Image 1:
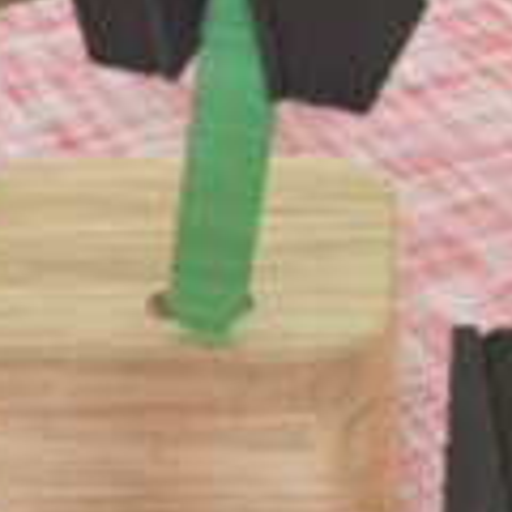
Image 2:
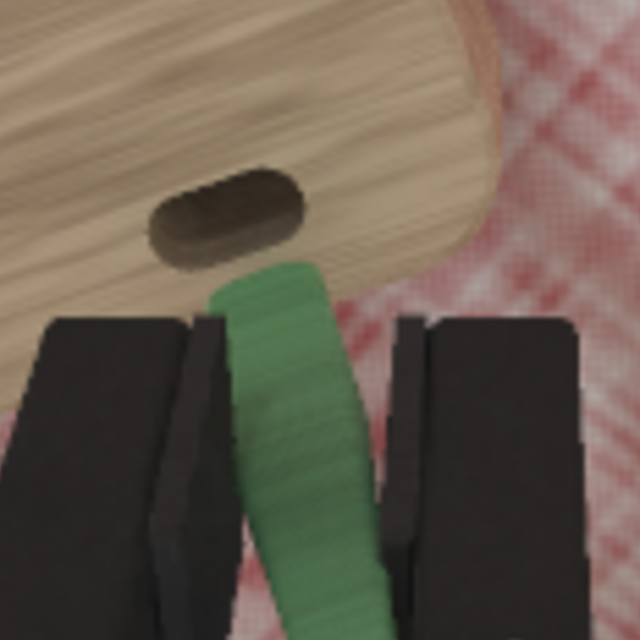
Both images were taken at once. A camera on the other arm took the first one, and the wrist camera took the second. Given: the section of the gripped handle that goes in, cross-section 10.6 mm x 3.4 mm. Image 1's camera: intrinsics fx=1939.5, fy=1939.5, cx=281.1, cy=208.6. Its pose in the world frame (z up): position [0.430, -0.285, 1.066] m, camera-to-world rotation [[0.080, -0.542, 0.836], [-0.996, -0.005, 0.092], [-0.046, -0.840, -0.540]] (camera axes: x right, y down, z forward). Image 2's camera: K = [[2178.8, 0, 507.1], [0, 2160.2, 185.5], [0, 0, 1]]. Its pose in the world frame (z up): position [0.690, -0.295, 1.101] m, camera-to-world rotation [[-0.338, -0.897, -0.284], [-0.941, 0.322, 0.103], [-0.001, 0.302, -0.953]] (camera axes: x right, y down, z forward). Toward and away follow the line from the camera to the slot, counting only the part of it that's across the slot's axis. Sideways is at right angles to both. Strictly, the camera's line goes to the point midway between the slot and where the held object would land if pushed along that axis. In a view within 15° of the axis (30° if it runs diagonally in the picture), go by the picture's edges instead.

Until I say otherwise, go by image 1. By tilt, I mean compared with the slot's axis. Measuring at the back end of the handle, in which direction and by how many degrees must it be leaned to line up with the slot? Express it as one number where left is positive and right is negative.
+11°
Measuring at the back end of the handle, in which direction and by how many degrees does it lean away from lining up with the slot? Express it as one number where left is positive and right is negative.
-11°
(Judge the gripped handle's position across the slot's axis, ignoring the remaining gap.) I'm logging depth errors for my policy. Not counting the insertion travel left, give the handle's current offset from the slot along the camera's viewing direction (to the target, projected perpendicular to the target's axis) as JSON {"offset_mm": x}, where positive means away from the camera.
{"offset_mm": -6.4}
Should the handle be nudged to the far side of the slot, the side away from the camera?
Yes
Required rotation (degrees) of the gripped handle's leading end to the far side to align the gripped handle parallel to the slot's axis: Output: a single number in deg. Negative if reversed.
-1
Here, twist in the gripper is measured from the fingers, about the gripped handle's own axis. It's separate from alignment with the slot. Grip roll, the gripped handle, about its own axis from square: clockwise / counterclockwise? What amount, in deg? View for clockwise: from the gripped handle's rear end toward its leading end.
18° counterclockwise
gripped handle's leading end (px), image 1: x=202, y=327
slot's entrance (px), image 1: x=200, y=303
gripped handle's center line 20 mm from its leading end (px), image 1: x=220, y=200
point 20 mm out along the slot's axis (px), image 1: x=189, y=177
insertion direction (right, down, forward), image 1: [0.05, 0.84, 0.54]
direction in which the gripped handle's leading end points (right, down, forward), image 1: [-0.14, 0.83, 0.54]
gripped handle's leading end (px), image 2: x=261, y=281
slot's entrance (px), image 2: x=226, y=220
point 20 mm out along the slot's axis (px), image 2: x=195, y=297
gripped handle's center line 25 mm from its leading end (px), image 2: x=280, y=366
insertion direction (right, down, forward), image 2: [0.00, -0.30, 0.95]
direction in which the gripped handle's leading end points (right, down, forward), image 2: [-0.17, -0.23, 0.96]
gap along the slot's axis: 0.7 mm
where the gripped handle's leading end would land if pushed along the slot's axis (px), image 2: x=262, y=278
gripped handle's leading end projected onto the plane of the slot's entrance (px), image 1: x=202, y=332
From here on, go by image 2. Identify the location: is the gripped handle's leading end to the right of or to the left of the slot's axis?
right
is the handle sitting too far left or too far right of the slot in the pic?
too far right
